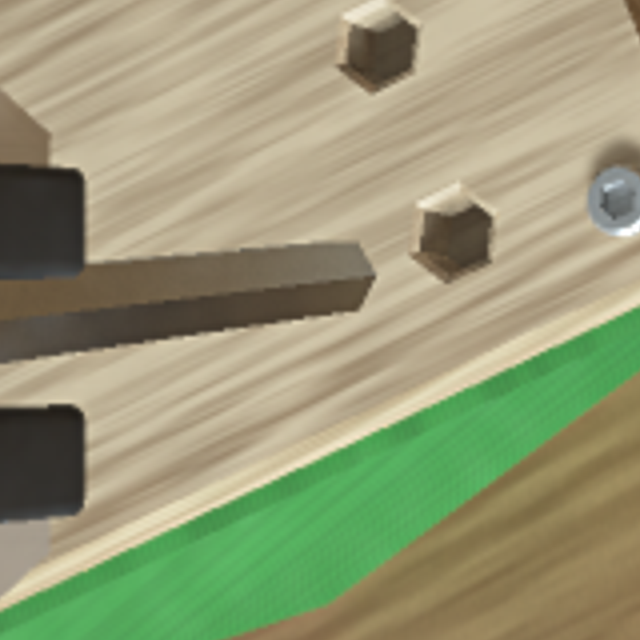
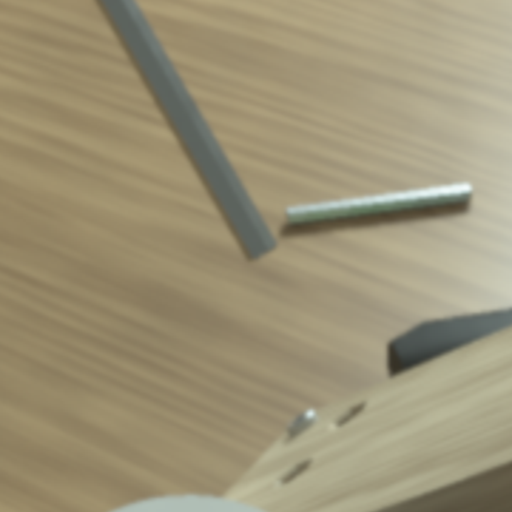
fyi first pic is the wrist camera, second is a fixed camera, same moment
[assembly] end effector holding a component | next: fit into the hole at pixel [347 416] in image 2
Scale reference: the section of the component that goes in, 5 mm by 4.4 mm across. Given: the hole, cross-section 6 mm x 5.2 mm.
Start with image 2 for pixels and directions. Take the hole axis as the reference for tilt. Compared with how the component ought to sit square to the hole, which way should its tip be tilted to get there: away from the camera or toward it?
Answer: Away from the camera

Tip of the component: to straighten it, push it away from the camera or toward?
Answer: Away

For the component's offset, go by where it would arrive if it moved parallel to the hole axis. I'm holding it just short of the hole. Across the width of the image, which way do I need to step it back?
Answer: To the left.

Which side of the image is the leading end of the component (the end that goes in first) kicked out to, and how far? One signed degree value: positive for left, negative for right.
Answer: 5°

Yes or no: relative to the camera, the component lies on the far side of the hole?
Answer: Yes

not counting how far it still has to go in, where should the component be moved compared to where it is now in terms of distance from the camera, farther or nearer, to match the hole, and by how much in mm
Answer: nearer, 4 mm
